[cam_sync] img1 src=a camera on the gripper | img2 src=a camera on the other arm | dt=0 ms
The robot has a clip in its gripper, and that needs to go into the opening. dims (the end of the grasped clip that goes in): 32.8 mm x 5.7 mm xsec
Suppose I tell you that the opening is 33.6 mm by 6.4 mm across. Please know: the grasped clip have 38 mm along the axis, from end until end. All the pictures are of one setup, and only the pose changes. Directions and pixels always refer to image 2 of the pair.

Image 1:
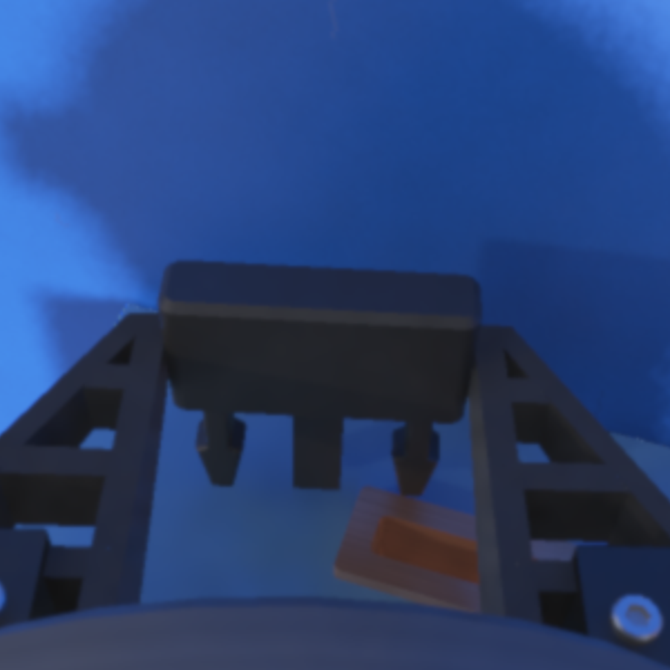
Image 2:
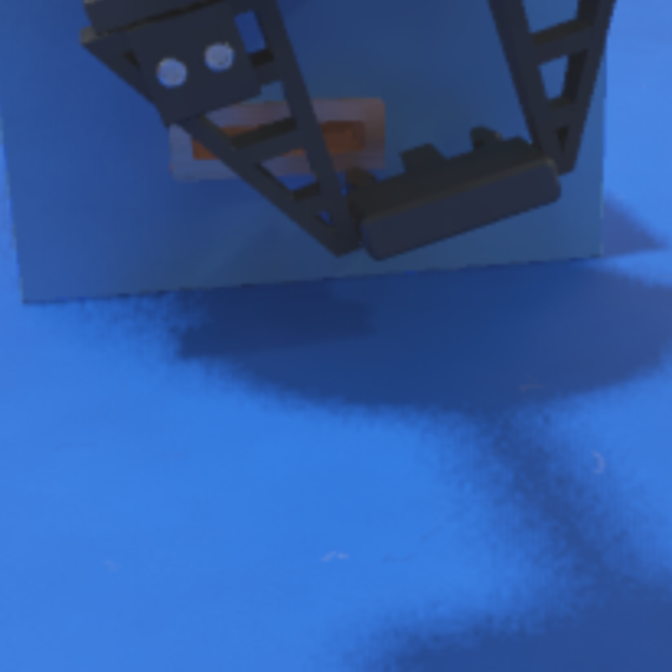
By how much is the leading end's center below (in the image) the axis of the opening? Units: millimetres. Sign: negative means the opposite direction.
5

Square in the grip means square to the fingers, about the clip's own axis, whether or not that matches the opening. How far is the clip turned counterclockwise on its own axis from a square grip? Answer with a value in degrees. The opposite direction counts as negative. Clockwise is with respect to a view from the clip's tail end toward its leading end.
-2

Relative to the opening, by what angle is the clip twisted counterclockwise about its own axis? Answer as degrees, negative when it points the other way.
15
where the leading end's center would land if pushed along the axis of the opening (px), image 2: (415, 157)

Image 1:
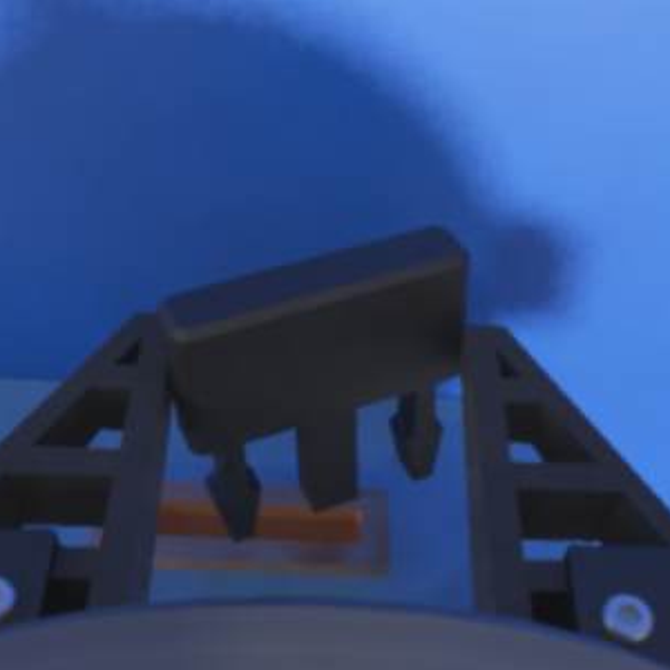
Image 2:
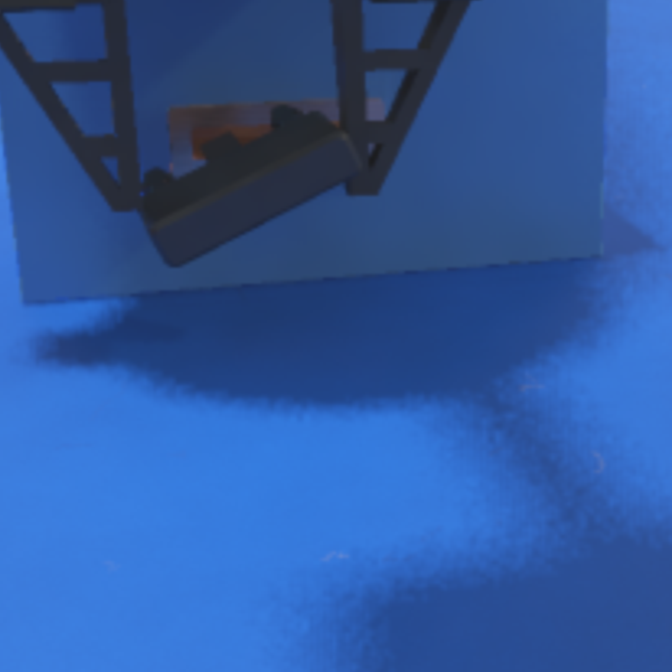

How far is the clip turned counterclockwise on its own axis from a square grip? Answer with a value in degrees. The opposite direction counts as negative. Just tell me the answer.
23

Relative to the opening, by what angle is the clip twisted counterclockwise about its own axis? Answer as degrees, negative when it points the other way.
23
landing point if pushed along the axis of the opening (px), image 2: (218, 143)

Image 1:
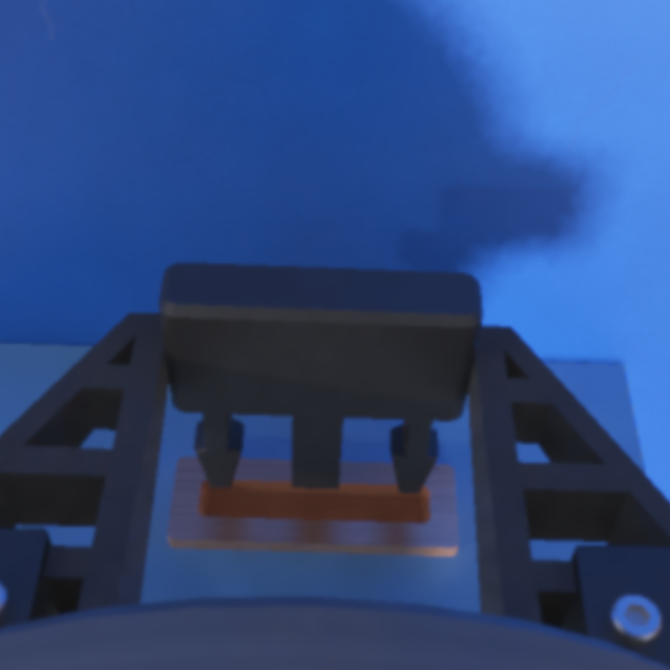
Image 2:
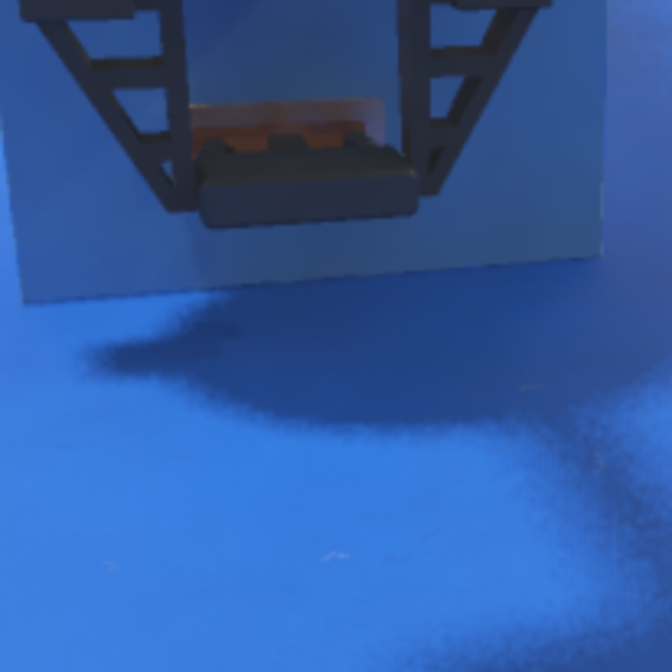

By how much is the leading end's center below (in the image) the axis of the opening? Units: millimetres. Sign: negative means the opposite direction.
0

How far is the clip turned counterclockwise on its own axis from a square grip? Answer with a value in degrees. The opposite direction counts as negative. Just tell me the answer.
0

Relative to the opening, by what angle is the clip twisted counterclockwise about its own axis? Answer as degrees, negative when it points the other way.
0
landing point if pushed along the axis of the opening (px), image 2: (280, 140)

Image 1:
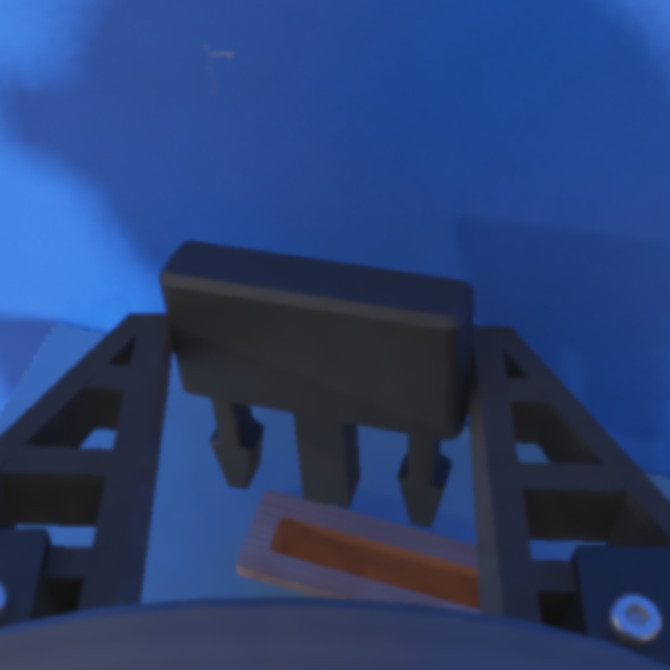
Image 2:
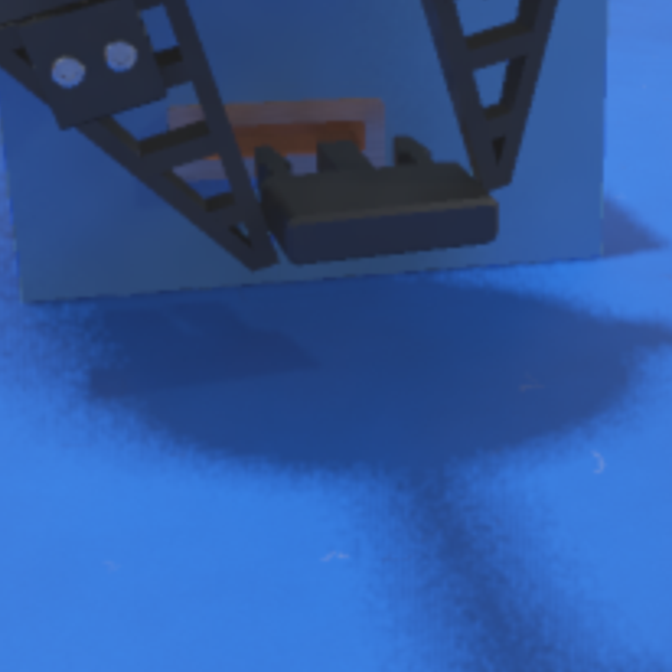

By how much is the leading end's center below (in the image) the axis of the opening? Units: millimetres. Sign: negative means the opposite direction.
-1

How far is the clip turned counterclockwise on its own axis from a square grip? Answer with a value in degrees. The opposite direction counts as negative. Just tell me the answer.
-17

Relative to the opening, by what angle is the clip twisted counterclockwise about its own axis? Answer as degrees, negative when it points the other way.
-1
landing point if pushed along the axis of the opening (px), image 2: (319, 133)

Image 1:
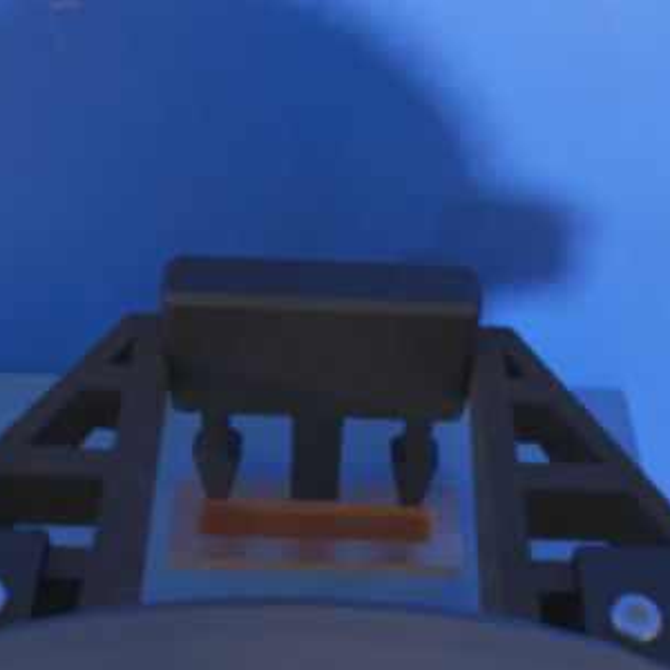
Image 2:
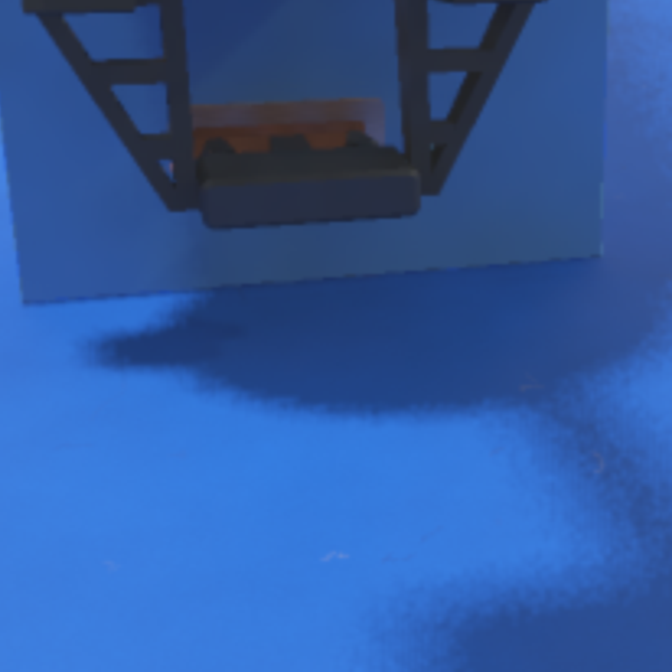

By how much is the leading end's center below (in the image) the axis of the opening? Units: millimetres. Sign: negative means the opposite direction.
0

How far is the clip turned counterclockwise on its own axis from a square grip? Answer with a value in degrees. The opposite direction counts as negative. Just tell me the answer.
0

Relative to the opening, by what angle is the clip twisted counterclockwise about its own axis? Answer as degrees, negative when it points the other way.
0
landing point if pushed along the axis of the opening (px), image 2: (281, 140)

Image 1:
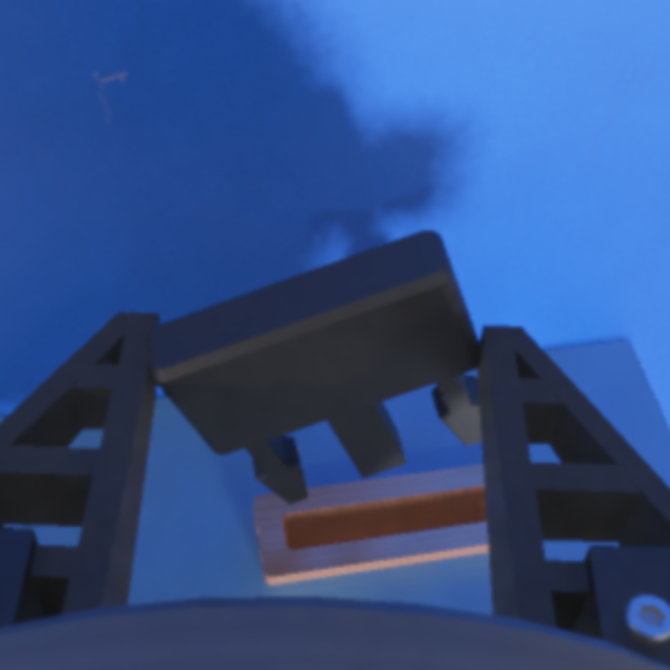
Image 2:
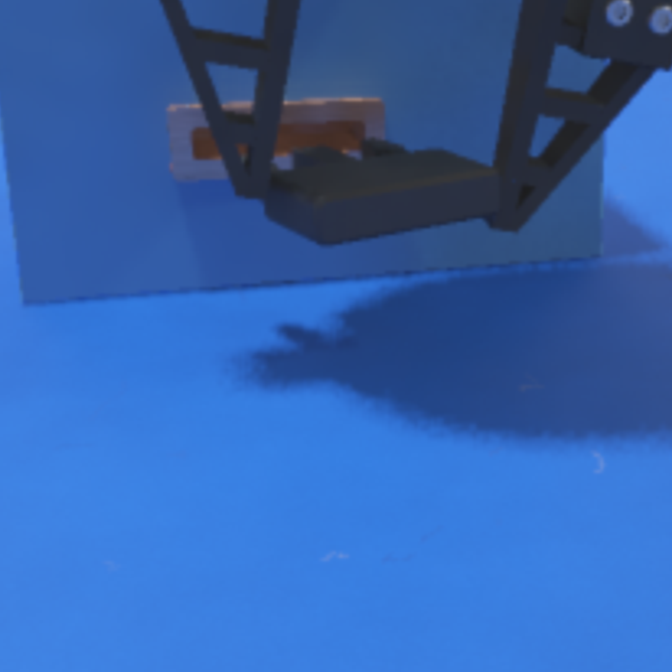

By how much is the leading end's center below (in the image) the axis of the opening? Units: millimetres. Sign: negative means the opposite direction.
0

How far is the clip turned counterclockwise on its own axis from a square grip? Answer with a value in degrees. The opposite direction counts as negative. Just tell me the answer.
12

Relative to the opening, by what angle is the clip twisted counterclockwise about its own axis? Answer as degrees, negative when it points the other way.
0
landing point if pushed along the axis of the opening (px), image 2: (295, 140)
